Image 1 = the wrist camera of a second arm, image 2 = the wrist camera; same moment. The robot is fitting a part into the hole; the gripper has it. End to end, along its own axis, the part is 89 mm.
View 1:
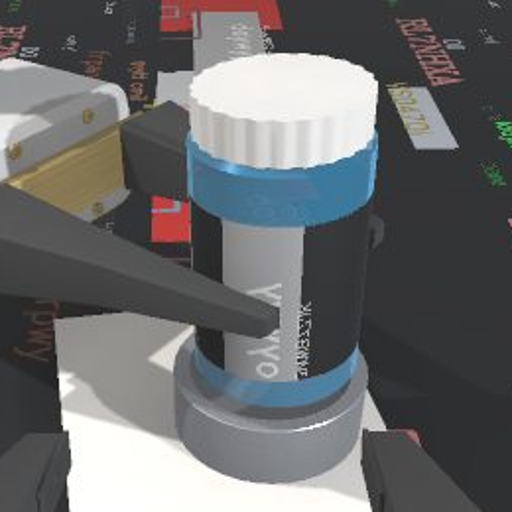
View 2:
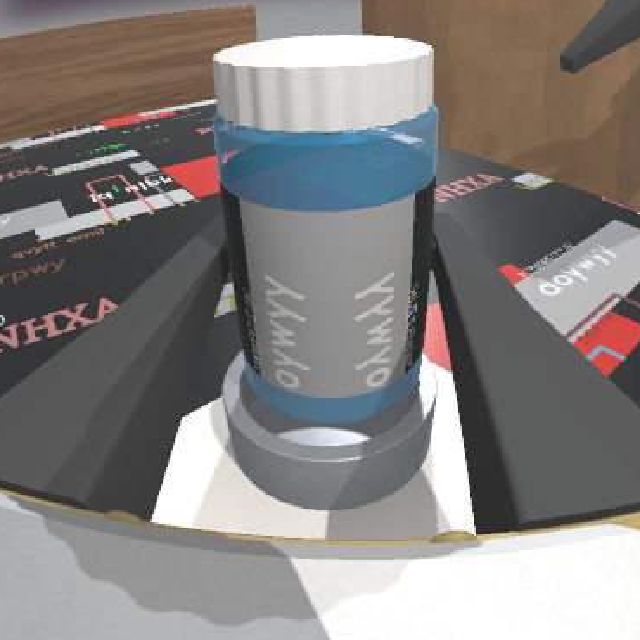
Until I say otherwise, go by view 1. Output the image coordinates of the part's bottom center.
(275, 360)

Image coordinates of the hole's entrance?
(270, 365)

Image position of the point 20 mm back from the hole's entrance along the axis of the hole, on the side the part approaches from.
(273, 315)

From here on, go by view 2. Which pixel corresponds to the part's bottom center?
(333, 363)

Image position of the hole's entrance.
(329, 379)

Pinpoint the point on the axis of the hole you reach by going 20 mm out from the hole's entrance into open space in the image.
(327, 324)

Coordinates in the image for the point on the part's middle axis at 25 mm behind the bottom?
(331, 293)

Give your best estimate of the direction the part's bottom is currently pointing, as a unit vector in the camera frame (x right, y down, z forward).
[0.04, 0.92, 0.40]

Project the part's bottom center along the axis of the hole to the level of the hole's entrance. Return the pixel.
(333, 374)

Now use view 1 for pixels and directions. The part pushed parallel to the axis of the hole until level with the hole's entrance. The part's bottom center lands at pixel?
(274, 370)

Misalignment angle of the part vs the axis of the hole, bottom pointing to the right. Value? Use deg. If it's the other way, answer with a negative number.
2

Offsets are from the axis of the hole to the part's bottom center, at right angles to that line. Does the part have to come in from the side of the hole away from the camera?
No

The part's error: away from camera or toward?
Toward the camera.

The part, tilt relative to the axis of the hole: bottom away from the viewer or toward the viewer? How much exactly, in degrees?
1 deg toward

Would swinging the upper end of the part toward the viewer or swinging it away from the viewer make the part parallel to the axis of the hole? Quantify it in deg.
1 deg toward

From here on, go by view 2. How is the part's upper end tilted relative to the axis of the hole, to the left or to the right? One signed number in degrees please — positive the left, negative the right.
0

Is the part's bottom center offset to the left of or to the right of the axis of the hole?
Right

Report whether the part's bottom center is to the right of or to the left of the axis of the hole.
Right
